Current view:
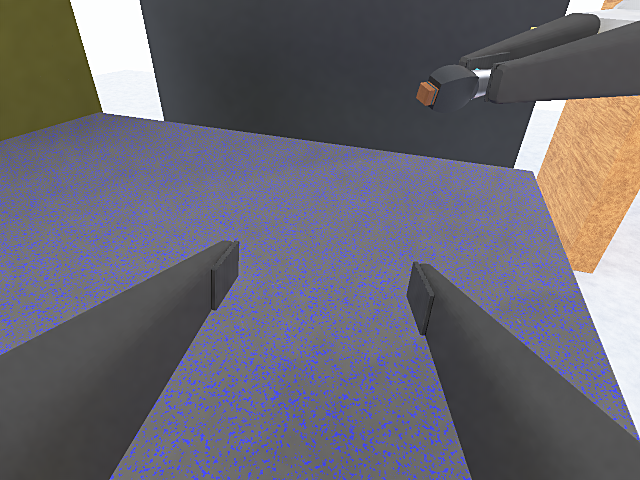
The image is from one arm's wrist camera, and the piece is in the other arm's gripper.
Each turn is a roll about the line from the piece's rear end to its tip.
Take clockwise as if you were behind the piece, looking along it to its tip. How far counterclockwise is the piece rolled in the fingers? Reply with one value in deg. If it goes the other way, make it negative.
15

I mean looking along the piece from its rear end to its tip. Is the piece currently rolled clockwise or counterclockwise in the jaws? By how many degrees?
Counterclockwise, 15°

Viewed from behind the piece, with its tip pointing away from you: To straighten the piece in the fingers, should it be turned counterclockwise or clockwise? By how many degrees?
Clockwise, 15°
